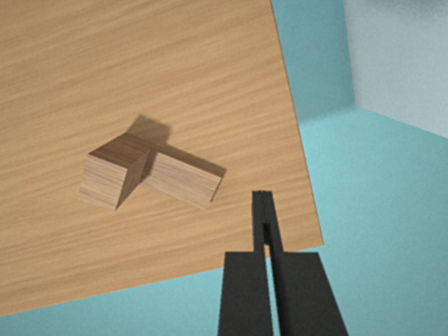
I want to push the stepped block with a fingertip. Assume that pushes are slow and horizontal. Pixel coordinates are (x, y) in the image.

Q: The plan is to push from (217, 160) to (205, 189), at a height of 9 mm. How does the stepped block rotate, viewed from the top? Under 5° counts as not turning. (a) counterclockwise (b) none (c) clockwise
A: c
